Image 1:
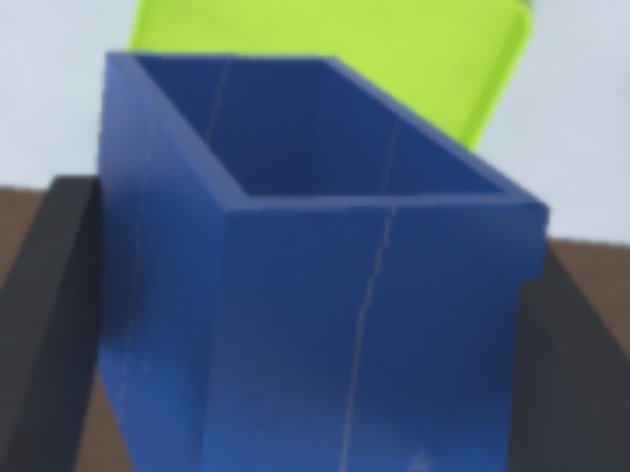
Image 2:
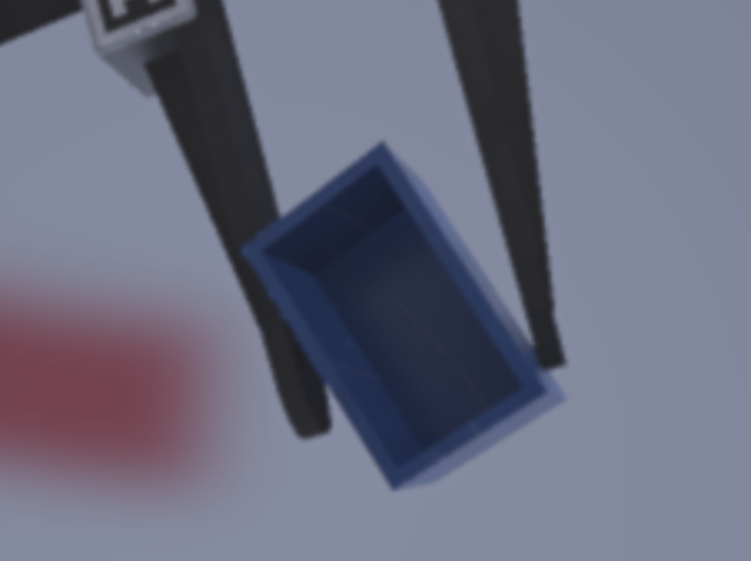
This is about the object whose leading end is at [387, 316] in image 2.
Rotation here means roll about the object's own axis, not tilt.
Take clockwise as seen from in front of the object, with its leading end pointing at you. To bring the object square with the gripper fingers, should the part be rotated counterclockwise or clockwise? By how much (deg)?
clockwise, 17°

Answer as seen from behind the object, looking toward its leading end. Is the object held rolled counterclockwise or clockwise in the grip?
clockwise

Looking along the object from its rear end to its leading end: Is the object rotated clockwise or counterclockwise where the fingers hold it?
clockwise

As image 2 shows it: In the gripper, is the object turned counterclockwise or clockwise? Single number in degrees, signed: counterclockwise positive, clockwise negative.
17
